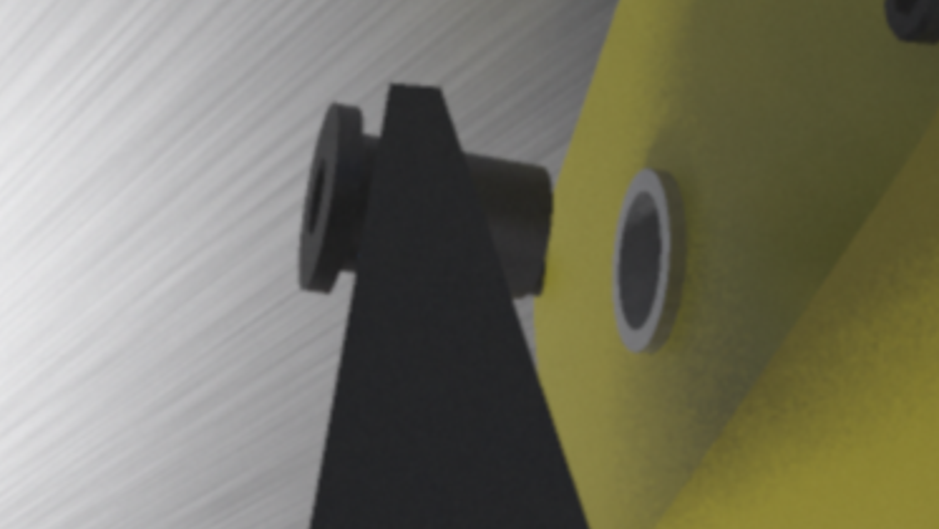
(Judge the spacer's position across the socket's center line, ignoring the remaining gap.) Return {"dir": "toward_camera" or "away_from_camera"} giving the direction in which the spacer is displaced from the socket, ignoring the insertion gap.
{"dir": "toward_camera"}
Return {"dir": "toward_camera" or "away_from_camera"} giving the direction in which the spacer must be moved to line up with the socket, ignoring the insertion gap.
{"dir": "away_from_camera"}
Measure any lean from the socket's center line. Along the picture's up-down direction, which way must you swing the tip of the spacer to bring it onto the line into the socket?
Upward
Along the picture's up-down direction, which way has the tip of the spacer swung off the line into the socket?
Downward
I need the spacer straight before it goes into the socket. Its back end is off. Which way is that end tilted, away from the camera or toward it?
Toward the camera.
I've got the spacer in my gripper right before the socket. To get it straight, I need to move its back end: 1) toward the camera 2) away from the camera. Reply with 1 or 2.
2
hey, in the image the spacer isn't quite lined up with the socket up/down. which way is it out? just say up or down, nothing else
up
